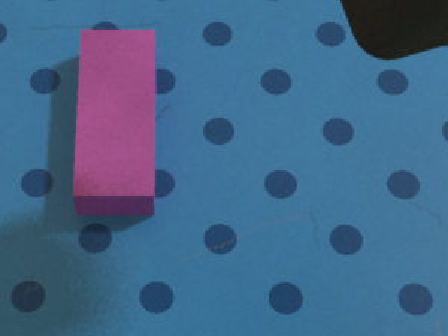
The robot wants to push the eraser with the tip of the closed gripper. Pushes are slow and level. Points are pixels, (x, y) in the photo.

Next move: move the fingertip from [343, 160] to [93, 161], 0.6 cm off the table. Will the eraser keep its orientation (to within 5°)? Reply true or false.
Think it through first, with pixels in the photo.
In the photo, it goes mostly left.
The center of mass is at [116, 120].
The push's line passes below the center of mass.
Pushing left, below the center of mass, turns it clockwise.
Answer: false
